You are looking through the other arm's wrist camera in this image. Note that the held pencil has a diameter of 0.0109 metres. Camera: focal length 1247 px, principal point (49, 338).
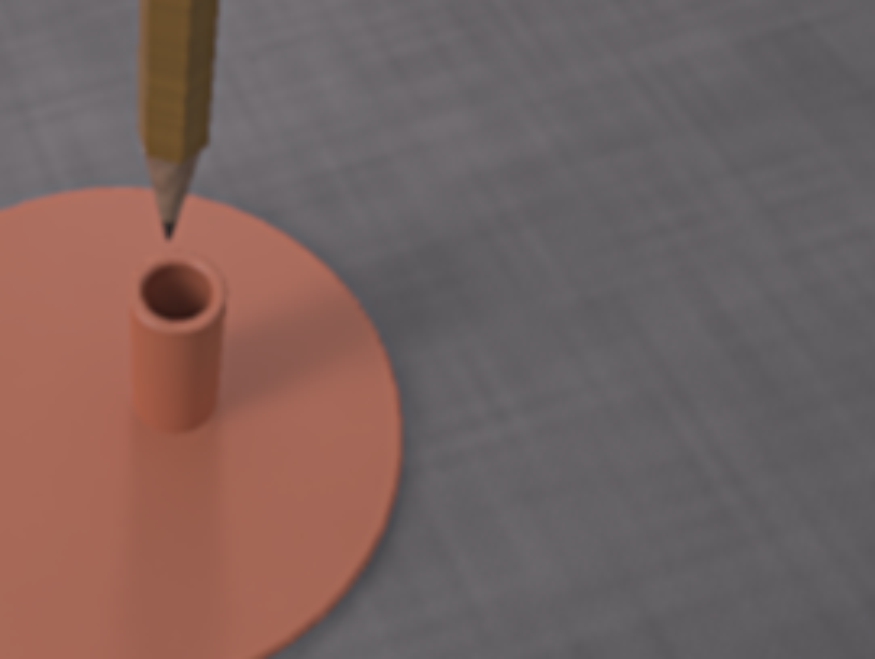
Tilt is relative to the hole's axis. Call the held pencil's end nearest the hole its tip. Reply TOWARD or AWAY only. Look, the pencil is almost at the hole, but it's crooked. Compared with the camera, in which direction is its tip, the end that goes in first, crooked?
TOWARD

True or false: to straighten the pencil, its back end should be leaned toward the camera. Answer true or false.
true

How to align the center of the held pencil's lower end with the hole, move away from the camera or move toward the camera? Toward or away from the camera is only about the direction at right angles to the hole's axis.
toward

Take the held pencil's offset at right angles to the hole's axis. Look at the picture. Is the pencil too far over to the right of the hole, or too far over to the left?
left

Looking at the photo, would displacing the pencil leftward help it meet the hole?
No

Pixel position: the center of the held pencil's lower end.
(168, 237)

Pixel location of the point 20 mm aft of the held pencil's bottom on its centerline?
(172, 150)

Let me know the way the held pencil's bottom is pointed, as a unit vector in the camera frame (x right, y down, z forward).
[0.05, 0.58, 0.81]

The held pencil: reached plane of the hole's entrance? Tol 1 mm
no

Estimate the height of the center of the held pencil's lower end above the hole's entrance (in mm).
6

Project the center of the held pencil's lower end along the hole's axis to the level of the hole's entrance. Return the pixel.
(168, 259)

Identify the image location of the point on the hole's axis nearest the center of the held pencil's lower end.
(178, 268)
